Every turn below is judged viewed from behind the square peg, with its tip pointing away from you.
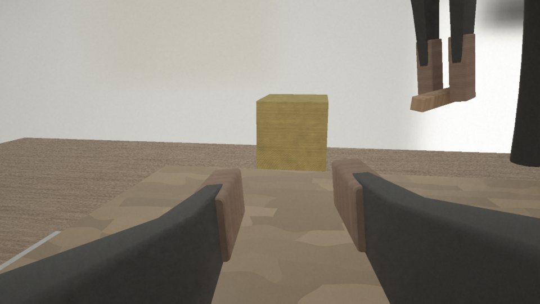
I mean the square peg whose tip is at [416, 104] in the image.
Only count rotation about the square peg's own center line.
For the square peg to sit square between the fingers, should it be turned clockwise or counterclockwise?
clockwise
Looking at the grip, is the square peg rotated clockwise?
no
